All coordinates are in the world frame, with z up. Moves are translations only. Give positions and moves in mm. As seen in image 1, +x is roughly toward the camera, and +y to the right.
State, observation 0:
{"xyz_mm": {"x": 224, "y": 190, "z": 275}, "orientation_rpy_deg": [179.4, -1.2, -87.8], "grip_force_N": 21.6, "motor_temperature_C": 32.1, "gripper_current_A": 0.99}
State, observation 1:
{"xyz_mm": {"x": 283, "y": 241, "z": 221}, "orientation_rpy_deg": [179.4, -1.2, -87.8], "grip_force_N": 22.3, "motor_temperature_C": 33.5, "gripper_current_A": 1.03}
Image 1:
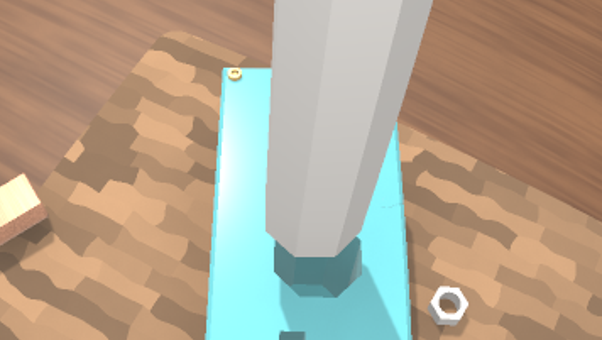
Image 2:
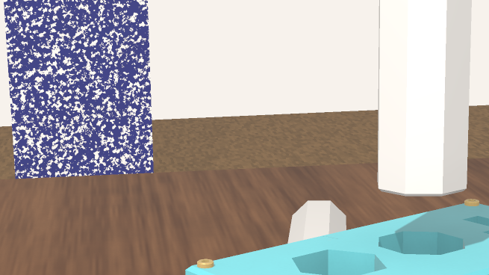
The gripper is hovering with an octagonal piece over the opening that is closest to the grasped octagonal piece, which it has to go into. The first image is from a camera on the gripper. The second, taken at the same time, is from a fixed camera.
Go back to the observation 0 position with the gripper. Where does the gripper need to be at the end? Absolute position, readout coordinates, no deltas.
{"x": 224, "y": 190, "z": 275}
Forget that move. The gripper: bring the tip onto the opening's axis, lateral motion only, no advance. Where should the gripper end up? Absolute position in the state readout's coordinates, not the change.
{"x": 288, "y": 245, "z": 221}
